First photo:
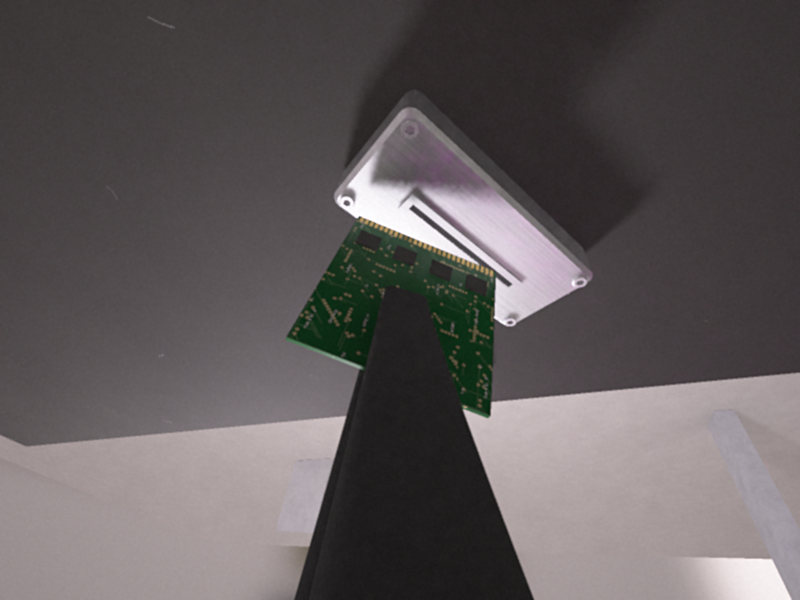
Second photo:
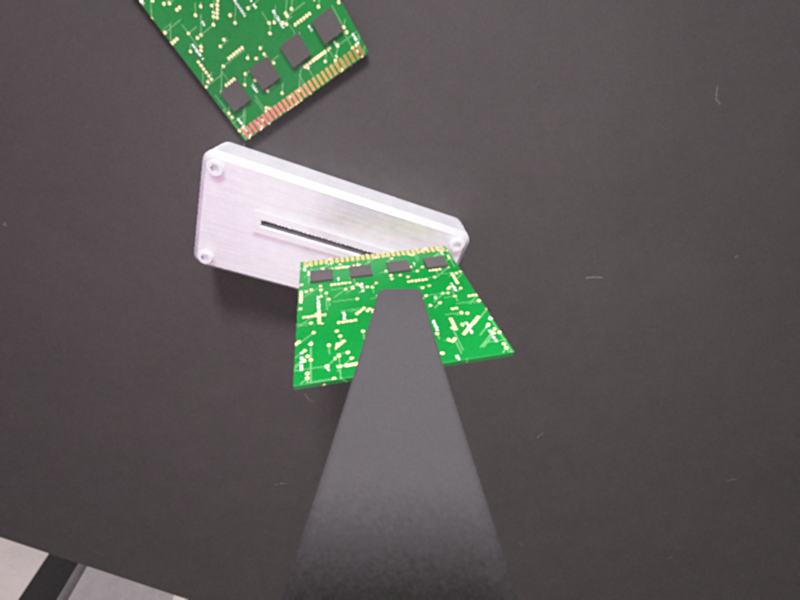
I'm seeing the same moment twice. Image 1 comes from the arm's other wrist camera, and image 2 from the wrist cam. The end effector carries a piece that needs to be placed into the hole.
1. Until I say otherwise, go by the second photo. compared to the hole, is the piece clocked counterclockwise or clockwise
counterclockwise
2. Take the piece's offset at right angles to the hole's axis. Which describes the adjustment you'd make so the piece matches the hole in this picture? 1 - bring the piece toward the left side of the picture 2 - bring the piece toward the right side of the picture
1
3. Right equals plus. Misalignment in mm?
17 mm
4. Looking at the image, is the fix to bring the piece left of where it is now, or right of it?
The fix is to bring it left.
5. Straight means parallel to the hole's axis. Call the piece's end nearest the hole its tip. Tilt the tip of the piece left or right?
Right
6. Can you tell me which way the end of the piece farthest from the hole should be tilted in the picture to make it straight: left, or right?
Left
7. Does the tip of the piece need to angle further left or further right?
Further right
